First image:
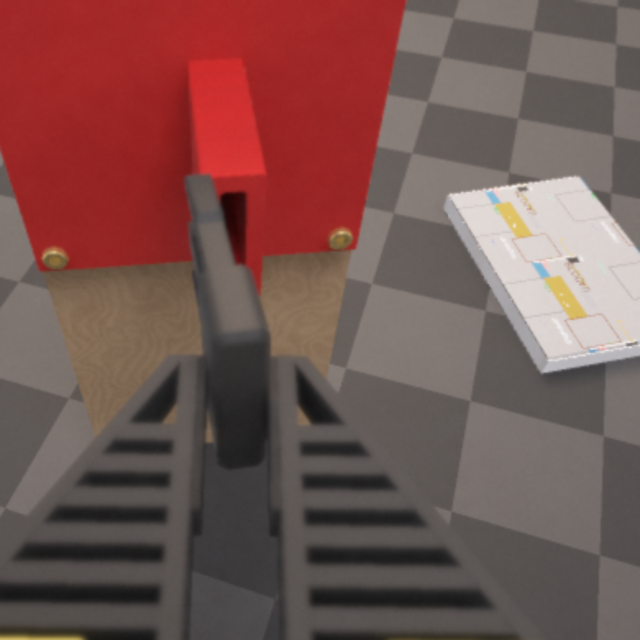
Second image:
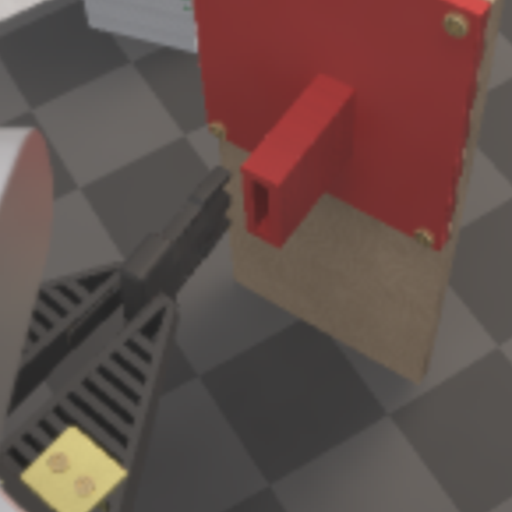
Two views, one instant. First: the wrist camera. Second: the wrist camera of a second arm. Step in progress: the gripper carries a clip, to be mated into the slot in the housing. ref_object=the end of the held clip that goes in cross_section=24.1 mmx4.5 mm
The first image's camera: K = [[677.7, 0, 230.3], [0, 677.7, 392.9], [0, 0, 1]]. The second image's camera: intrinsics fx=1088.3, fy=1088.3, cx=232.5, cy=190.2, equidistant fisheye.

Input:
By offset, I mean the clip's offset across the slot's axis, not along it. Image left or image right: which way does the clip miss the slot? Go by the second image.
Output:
Image left
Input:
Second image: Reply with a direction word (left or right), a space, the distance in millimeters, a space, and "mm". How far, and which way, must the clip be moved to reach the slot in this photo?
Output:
right 9.9 mm
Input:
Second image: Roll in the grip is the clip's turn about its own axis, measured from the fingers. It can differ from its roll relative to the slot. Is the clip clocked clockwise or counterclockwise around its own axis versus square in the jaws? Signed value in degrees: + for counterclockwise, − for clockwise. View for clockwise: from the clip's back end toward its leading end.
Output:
1
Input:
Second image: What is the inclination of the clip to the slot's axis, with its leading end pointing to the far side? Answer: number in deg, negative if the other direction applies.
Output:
8
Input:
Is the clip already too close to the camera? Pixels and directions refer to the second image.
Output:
Yes
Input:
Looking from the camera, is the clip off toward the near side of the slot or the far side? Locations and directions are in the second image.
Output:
Near side
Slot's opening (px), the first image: (233, 243)
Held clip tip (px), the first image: (201, 230)
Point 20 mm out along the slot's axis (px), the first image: (244, 321)
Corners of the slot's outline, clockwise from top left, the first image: (219, 192), (247, 190), (245, 287), (221, 288)
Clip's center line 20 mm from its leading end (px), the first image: (218, 304)
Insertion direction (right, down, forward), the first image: [-0.10, -0.82, 0.57]
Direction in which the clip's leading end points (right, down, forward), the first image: [-0.16, -0.74, 0.66]
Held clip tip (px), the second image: (224, 195)
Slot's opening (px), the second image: (261, 209)
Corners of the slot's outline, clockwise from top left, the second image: (251, 179), (267, 187), (270, 238), (255, 230)
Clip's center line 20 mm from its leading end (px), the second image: (182, 247)
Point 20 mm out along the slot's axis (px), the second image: (218, 262)
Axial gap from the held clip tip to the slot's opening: 7.0 mm
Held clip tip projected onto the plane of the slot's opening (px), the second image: (239, 177)
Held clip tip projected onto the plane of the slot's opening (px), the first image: (198, 204)
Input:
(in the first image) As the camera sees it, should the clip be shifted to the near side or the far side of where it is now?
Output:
the far side
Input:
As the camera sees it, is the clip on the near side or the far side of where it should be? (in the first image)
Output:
the near side
